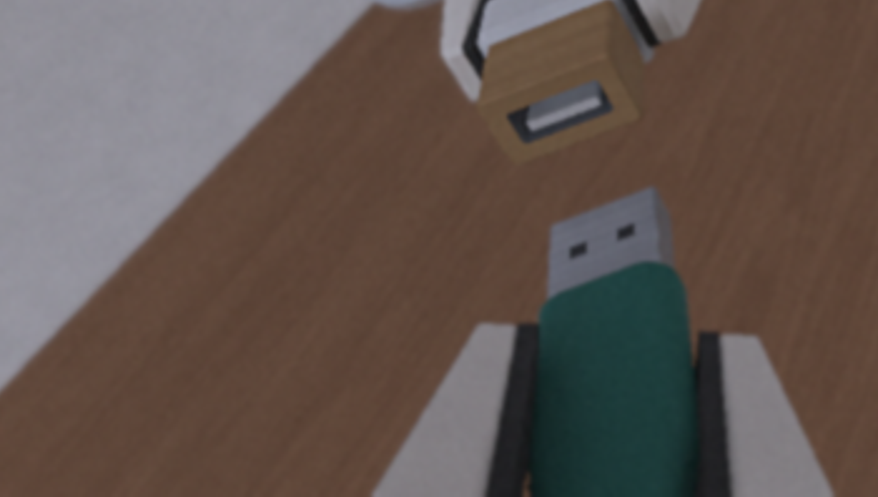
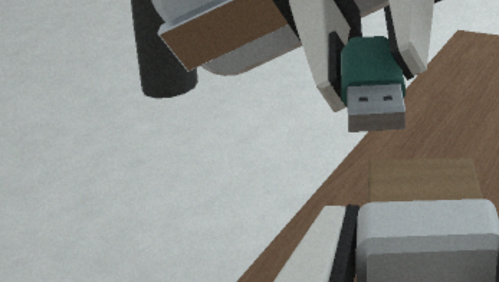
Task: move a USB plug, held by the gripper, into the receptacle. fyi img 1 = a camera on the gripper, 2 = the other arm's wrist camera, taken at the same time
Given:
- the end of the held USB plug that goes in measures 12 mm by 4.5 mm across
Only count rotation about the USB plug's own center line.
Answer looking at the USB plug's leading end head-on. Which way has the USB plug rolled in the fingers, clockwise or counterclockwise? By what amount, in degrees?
Clockwise, 26°
